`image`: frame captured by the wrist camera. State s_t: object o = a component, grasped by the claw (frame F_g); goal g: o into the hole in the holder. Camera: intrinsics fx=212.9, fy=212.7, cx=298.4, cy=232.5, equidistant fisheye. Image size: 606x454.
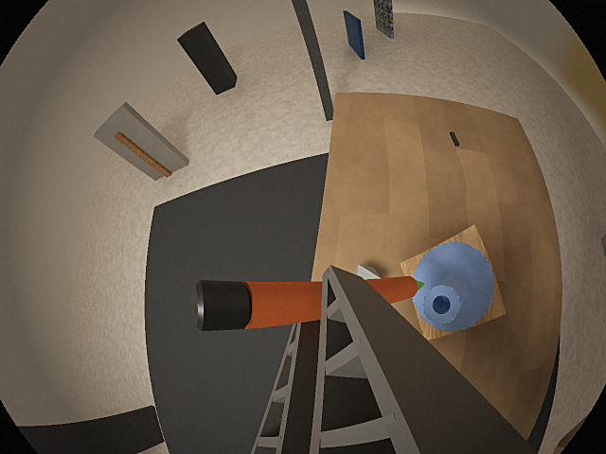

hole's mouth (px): [441, 304]
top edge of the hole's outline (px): [442, 295]
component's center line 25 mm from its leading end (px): [406, 287]
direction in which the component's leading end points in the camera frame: [0.81, 0.12, 0.57]
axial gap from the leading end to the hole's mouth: 10 mm
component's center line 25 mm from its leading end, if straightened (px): [410, 291]
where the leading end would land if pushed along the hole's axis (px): [428, 281]

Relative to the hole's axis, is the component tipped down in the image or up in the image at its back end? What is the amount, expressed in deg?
4° up

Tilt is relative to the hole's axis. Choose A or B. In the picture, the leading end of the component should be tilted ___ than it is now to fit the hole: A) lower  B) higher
B

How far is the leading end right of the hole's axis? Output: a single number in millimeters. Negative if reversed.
-10

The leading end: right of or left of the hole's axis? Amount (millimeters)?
10 mm left

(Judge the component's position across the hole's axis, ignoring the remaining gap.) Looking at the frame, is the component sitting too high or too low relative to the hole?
Too high

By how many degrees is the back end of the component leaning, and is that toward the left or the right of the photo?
5°, toward the left.

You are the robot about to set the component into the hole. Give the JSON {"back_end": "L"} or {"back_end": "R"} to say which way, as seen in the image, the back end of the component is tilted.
{"back_end": "L"}
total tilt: 6°
